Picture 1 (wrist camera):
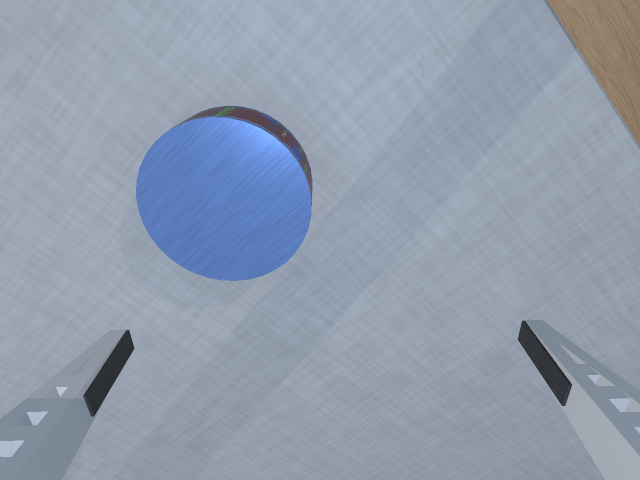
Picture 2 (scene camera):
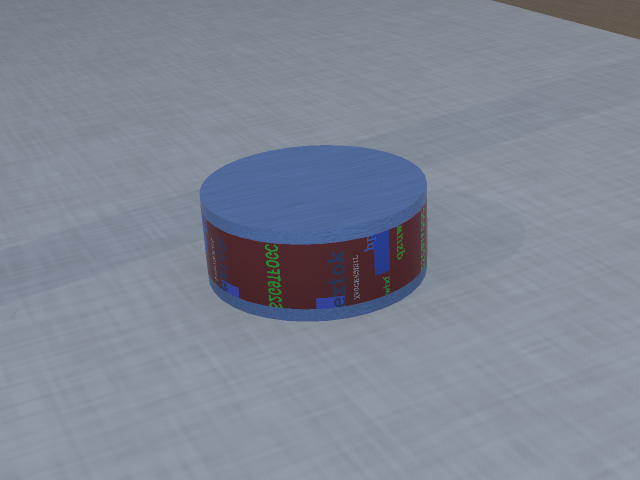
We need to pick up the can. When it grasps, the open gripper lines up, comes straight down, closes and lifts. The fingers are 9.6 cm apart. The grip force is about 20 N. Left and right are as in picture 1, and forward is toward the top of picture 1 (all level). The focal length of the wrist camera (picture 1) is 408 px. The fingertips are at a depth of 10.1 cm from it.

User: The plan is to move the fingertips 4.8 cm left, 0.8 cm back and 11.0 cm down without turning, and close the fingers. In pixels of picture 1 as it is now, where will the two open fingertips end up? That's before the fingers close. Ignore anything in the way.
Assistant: (129, 206) and (321, 201)

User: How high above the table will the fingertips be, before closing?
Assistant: 3.0 cm

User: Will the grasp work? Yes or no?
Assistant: Yes
